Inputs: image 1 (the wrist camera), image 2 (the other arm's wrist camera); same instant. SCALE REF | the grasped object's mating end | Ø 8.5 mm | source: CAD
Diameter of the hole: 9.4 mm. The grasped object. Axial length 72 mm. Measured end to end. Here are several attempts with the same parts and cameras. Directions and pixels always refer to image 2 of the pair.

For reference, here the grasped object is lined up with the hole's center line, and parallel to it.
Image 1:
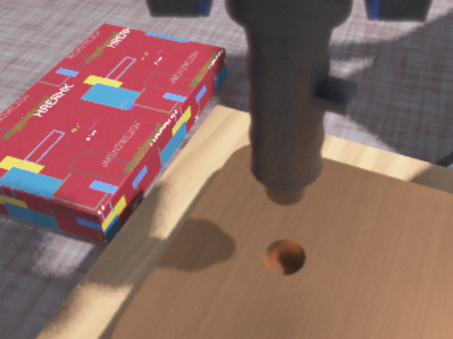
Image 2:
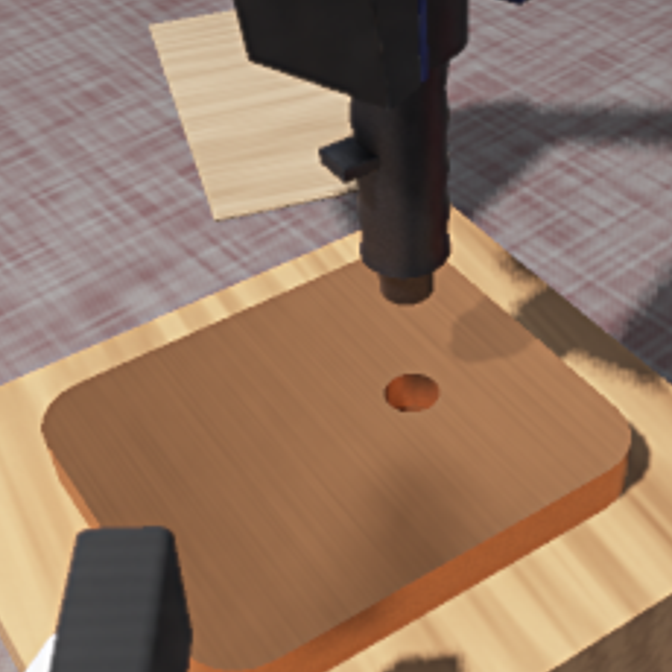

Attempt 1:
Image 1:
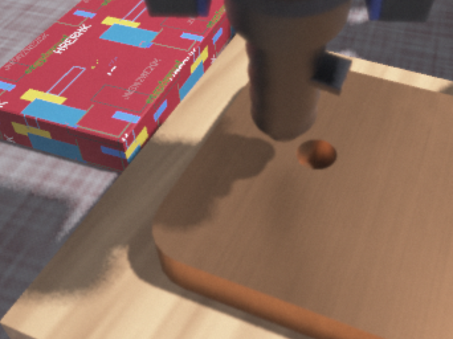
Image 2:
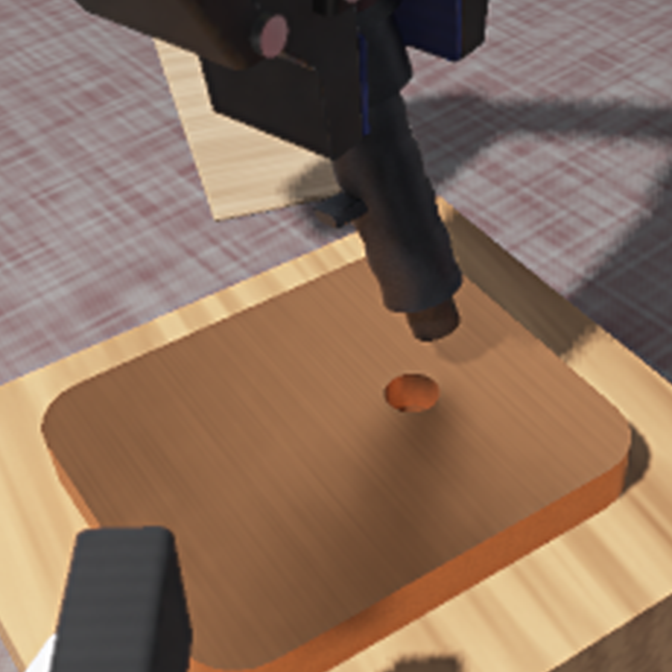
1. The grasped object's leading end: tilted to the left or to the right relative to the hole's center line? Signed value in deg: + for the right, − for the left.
16
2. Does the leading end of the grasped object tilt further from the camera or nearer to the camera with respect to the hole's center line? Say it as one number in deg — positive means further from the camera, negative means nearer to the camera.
-11
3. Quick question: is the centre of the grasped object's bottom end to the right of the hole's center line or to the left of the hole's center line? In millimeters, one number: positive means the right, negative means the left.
4
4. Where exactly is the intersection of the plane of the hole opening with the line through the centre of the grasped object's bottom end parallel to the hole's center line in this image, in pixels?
(437, 367)
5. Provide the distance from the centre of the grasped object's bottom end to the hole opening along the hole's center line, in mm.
9 mm

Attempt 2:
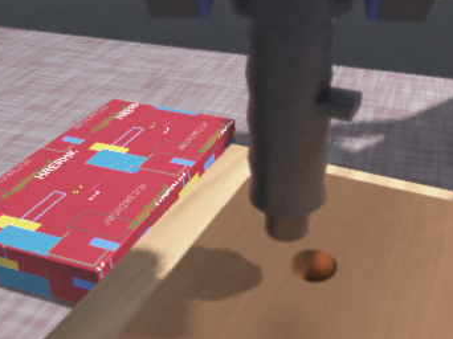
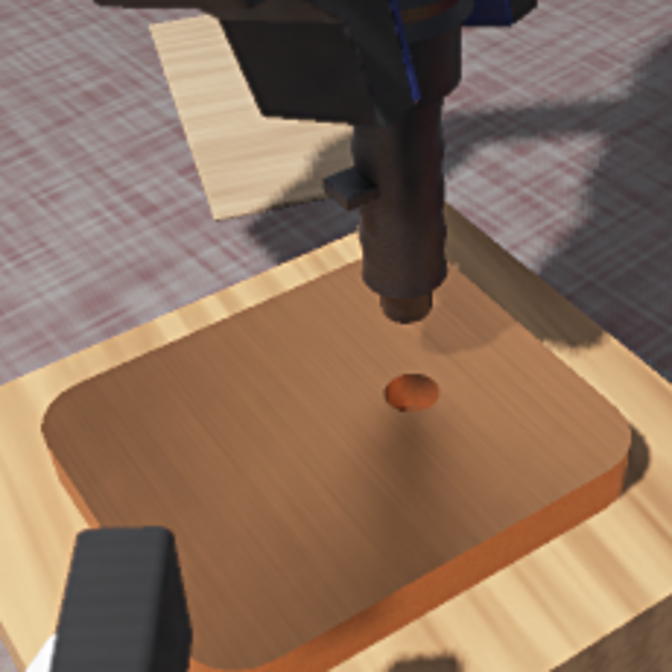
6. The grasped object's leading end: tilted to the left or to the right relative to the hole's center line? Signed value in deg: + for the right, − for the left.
0
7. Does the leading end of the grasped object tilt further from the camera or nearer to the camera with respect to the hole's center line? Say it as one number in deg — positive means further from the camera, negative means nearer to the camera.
-1
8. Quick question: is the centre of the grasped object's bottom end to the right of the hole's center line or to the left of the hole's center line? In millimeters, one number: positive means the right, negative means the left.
0
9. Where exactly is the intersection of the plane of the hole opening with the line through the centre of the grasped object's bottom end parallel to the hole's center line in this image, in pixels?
(409, 364)
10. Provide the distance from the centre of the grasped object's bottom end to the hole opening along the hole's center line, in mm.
13 mm

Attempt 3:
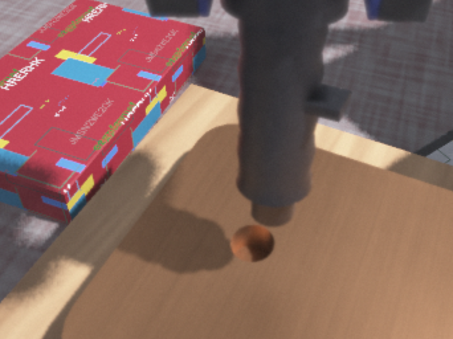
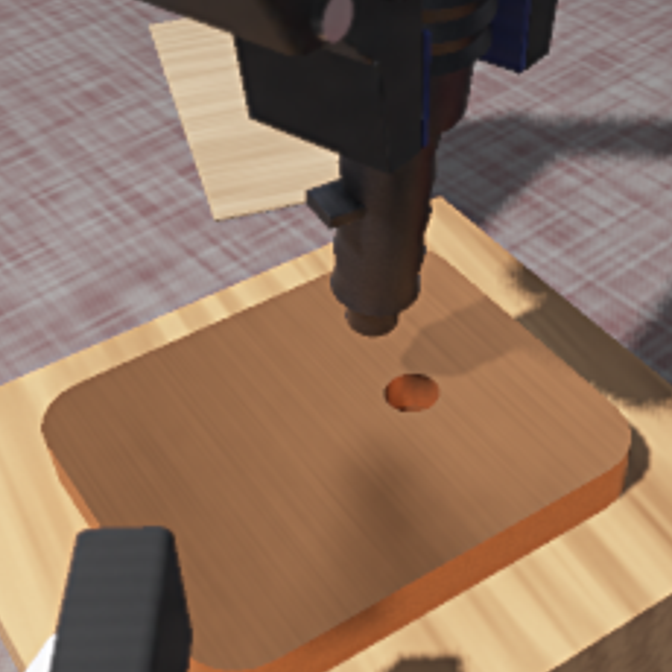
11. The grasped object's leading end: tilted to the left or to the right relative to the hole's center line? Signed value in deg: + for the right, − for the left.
-7
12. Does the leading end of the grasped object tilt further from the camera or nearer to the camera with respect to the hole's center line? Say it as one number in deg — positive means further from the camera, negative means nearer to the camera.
5
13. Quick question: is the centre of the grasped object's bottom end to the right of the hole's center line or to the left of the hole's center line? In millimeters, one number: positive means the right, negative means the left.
-6
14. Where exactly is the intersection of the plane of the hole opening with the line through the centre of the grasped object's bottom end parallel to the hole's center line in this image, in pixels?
(377, 395)
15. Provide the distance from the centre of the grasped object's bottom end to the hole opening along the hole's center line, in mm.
17 mm

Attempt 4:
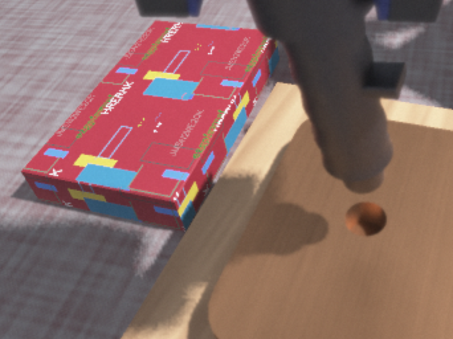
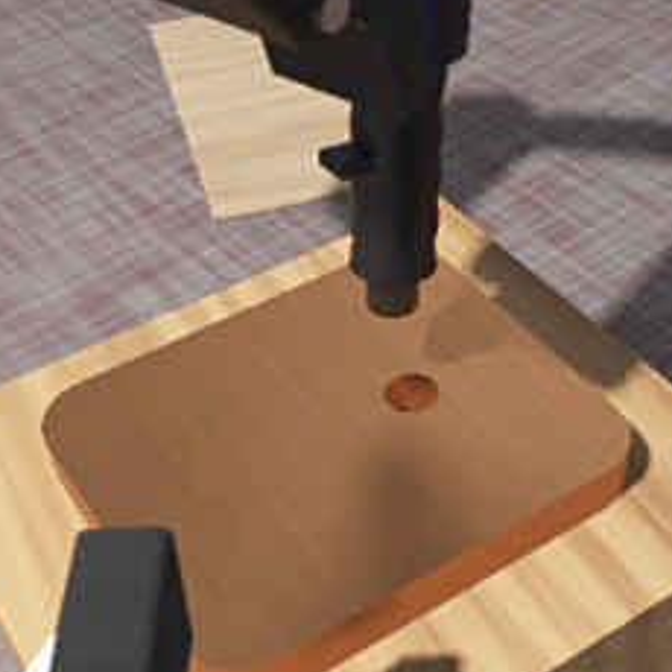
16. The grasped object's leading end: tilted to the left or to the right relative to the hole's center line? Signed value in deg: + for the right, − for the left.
-4
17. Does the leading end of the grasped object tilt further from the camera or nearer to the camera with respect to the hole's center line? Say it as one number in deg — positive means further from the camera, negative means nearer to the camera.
-8
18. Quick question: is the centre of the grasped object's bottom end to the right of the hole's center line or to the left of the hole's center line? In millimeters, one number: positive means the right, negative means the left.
-3
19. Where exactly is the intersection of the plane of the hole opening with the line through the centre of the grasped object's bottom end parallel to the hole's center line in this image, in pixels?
(396, 384)
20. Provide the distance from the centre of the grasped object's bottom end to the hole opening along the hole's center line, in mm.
18 mm
